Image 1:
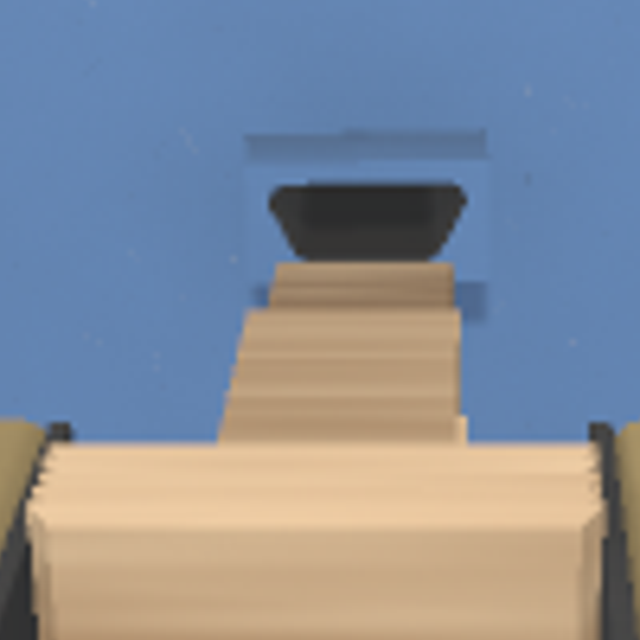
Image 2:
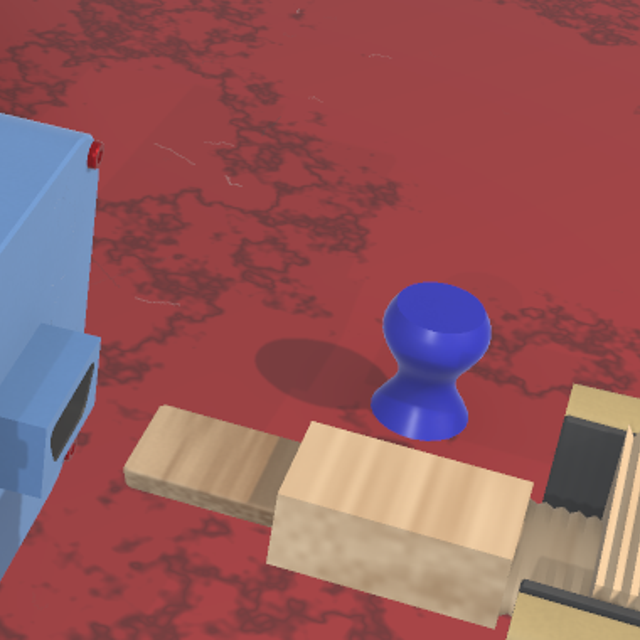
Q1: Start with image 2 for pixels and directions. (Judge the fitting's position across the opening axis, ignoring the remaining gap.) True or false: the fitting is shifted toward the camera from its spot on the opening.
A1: False

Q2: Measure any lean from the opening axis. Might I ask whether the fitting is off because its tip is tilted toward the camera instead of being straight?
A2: No

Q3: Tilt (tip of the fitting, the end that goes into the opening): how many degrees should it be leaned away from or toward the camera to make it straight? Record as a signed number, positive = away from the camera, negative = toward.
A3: -2°

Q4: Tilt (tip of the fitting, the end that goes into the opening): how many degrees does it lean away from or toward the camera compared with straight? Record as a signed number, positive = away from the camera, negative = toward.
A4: 2°

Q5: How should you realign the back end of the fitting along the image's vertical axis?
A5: Tilt it up

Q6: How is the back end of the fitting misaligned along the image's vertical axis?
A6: Tilted down

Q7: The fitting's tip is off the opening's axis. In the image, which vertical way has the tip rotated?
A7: Up

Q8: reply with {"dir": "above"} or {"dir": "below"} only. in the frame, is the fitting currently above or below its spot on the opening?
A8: {"dir": "below"}

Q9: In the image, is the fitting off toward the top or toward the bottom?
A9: Bottom

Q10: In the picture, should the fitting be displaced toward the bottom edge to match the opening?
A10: No
